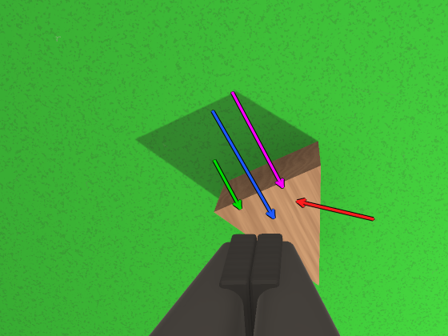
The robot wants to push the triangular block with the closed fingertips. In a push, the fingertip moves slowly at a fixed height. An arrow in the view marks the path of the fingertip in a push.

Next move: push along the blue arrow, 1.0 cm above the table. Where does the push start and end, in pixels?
From (212, 111) to (273, 217)

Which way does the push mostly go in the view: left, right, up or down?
down

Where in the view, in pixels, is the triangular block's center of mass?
(285, 206)

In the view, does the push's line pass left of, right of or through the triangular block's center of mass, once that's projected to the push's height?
Left of it

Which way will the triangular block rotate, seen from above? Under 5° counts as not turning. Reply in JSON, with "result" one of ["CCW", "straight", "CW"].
{"result": "CCW"}
